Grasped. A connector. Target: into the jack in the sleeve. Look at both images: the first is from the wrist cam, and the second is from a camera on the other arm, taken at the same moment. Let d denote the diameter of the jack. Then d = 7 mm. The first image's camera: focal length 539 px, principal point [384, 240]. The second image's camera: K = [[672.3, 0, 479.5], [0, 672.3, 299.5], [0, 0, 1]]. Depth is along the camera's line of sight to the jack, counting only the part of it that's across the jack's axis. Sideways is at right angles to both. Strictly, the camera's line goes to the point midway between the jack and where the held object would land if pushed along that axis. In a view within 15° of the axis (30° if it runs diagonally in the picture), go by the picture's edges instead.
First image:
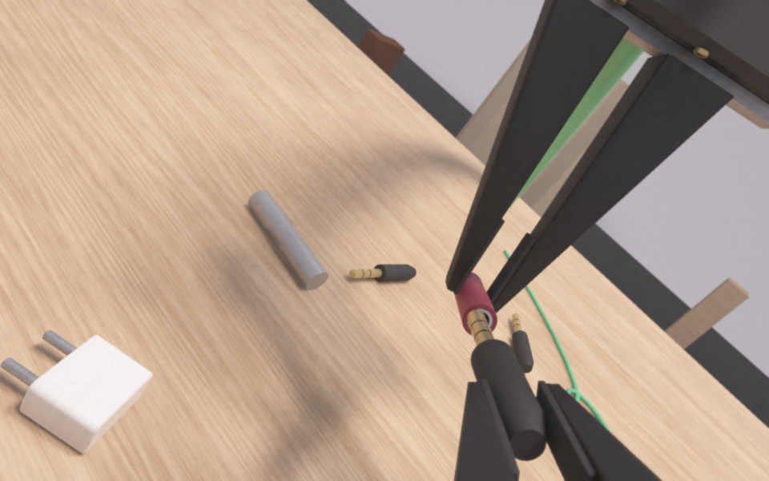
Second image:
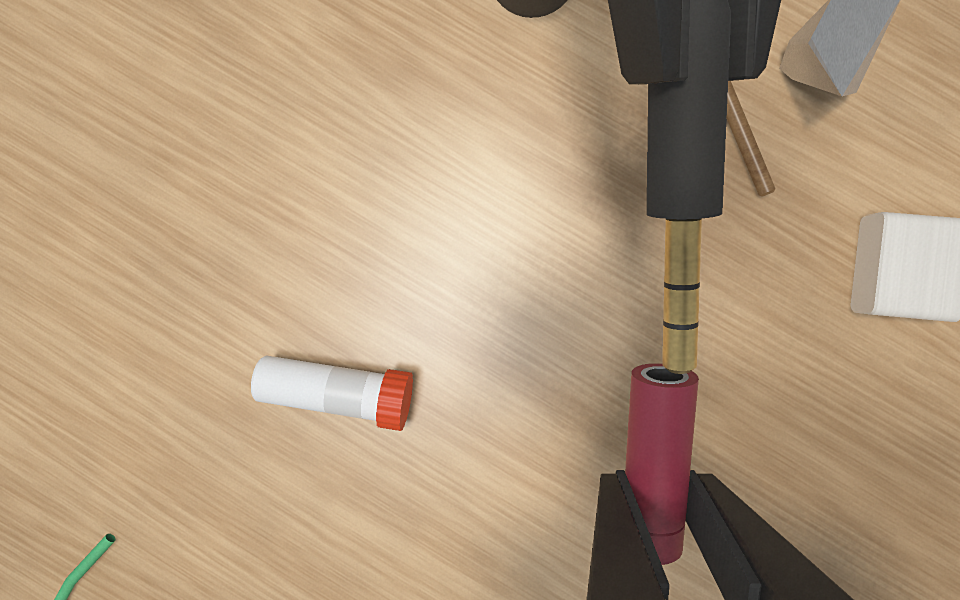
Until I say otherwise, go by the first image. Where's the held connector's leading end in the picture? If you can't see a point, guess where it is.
[475, 317]

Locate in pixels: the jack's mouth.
[479, 320]

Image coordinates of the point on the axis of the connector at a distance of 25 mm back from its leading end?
[489, 351]

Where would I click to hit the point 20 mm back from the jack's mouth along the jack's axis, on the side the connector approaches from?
[488, 345]

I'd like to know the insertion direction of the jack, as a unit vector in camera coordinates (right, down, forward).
[0.03, -0.25, 0.97]

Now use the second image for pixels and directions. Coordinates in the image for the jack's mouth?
[664, 374]

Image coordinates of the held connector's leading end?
[679, 369]

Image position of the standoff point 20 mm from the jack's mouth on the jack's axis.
[672, 274]

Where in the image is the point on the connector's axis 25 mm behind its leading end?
[683, 241]

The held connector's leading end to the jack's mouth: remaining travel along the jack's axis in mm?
1.4 mm

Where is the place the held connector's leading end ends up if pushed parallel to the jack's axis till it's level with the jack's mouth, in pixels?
[678, 376]

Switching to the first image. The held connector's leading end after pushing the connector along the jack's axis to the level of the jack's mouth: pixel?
[474, 315]

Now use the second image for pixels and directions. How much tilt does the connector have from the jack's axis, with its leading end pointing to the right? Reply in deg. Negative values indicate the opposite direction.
+3

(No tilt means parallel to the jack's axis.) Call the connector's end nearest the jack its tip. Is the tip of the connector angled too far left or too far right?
Too far right

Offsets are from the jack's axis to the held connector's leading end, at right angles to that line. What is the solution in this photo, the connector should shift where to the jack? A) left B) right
A

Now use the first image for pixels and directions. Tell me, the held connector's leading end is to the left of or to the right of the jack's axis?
left

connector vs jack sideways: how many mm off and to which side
1.1 mm, left
